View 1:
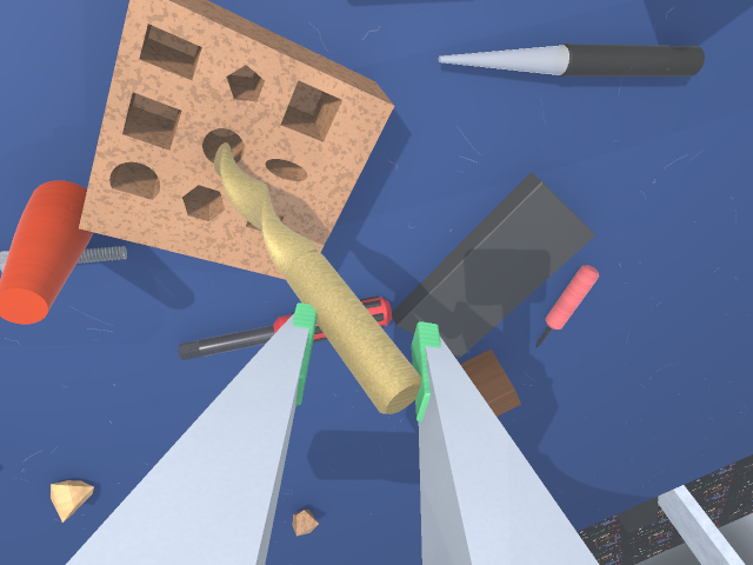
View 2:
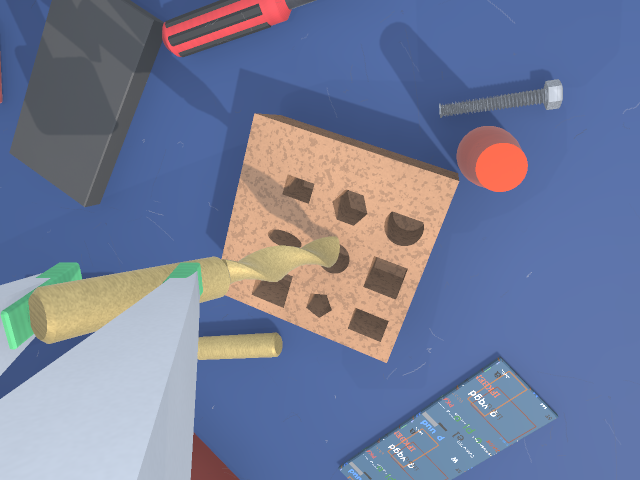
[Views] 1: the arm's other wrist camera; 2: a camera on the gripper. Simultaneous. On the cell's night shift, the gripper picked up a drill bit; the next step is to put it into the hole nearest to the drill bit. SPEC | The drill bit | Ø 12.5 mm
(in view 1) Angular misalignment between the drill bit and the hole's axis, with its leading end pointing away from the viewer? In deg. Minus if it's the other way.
-7
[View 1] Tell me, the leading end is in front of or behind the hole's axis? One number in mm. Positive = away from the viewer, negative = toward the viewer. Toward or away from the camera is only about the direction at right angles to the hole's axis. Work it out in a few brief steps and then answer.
View 1: leading end at [222, 159], hole at [223, 147]
View 2: leading end at [333, 250], hole at [333, 258]
Let g be the gap along the axis, d the offset away from view 1's camera, and s the offset to the right in view 1
s ≈ -0.5 mm
In view 1 it looks 3.8 mm out along the axis: 0.39 g + 0.92 d = 3.8
In view 2 it looks -2.3 mm out along the axis: 0.39 g - 0.7 d + 0.61 s = -2.3
Solving: g = 1.3 mm, d = 3.6 mm
=> +3.6
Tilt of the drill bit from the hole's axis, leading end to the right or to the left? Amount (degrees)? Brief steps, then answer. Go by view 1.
Leading end at [222, 159]
50 mm back along its center line: [288, 246]
If it were straight, that would be at [224, 236]
The difference has a component of 65.2 px to the right
At about 3.68 px/mm, that's 65.2 / 3.68 = 17.7 mm
Its tail end leans asin(17.7 / 50) = 21° that way, so its leading end points to the left
=> 21° left
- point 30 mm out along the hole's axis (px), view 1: [224, 188]
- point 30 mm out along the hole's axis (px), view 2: [311, 282]
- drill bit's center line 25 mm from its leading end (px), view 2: [294, 259]
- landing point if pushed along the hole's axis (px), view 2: [334, 250]
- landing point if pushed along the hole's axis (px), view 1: [222, 157]
